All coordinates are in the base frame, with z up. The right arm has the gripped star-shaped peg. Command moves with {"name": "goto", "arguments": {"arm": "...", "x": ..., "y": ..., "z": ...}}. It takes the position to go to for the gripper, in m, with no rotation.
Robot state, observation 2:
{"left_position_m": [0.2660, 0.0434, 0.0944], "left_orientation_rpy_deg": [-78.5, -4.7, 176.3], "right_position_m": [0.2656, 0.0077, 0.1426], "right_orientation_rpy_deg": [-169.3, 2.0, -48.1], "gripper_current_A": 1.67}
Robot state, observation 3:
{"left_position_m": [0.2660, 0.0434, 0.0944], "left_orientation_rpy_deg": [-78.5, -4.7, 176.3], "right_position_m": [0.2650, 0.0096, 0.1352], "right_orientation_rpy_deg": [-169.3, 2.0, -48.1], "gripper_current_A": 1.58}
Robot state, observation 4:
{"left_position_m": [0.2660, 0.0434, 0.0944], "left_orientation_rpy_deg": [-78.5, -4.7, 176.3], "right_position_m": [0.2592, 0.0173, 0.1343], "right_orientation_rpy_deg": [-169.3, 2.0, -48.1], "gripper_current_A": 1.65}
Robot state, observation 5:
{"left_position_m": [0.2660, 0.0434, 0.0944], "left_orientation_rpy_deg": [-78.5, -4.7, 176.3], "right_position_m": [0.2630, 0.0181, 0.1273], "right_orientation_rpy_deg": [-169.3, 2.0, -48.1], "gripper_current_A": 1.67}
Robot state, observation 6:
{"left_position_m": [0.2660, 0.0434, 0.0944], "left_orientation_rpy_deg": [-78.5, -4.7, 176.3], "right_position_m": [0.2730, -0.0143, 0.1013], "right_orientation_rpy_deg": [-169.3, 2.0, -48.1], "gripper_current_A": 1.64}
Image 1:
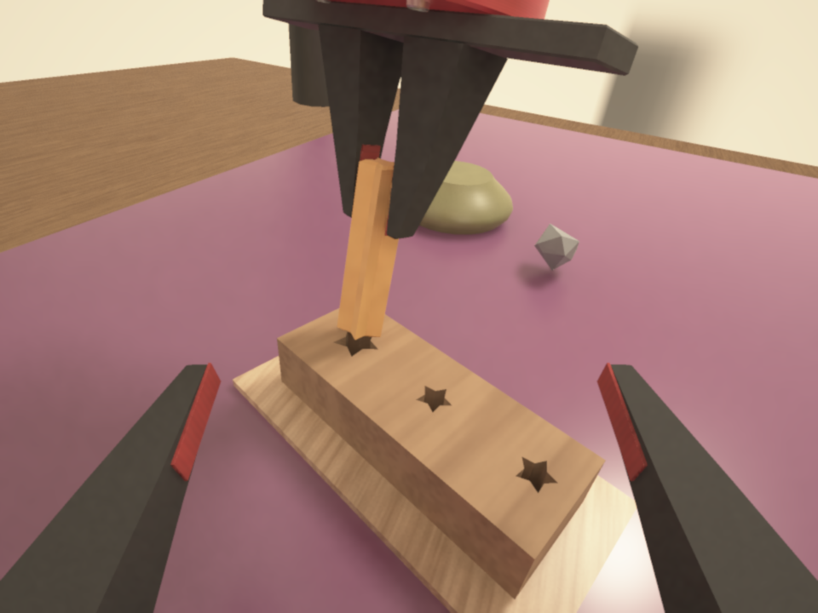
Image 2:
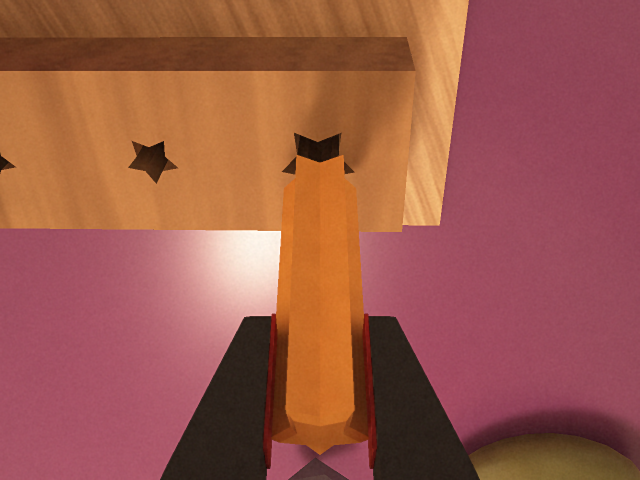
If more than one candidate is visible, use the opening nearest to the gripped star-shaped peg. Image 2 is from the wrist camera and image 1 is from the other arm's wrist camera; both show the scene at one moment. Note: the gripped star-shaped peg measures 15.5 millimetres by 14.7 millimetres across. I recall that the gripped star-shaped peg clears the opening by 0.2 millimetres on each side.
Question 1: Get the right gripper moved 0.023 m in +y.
{"name": "goto", "arguments": {"arm": "right", "x": 0.2730, "y": 0.0087, "z": 0.1013}}
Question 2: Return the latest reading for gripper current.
1.64 A
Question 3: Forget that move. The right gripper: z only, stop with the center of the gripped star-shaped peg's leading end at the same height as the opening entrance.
{"name": "goto", "arguments": {"arm": "right", "x": 0.2730, "y": -0.0143, "z": 0.0978}}
